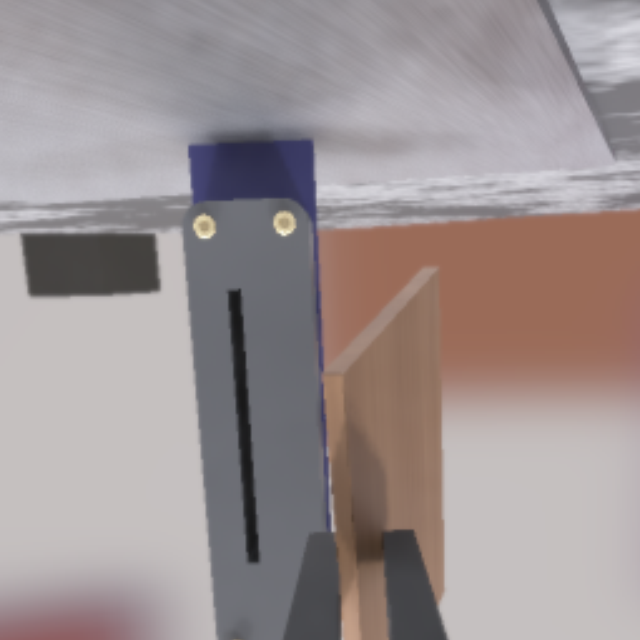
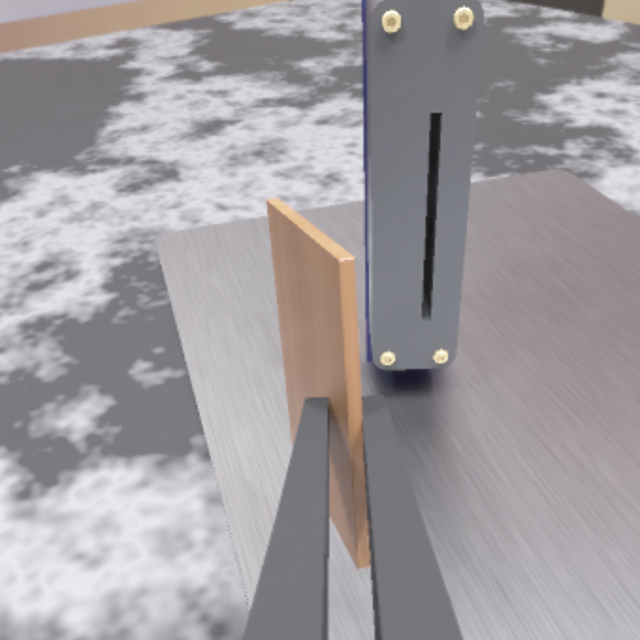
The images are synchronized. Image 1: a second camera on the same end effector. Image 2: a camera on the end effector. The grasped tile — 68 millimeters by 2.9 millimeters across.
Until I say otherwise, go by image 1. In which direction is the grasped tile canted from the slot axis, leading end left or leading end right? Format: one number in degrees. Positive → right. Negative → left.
16.2
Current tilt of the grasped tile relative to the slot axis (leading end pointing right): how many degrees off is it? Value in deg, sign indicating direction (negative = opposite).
16.2
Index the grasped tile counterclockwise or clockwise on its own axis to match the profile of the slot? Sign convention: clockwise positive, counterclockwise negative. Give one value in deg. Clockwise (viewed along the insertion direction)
-0.3
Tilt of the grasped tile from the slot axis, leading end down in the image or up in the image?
Up
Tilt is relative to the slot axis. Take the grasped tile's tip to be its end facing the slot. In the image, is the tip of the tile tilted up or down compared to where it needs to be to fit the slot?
up
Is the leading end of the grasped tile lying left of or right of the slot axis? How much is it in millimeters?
Right, 43.3 mm
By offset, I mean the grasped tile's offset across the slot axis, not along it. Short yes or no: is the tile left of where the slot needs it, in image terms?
No
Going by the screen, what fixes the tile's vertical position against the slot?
Bring it lower
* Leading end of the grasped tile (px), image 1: (435, 442)
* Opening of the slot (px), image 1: (244, 432)
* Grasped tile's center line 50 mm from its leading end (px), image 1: (367, 562)
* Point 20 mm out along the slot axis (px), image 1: (235, 446)
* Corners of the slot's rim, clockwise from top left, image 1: (227, 289), (241, 289), (259, 562), (247, 563)
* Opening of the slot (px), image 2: (430, 226)
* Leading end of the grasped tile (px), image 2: (285, 330)
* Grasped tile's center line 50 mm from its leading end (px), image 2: (340, 408)
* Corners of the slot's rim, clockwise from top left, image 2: (430, 113), (442, 112), (430, 320), (421, 321)
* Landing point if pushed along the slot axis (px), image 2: (292, 246)
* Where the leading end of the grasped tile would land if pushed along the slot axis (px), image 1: (419, 406)
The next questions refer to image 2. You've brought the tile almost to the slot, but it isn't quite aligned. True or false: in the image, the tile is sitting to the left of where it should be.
True
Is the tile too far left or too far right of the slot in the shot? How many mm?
Left, 43.7 mm
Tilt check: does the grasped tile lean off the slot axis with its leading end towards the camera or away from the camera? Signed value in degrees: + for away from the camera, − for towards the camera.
11.2
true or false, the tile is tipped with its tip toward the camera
false
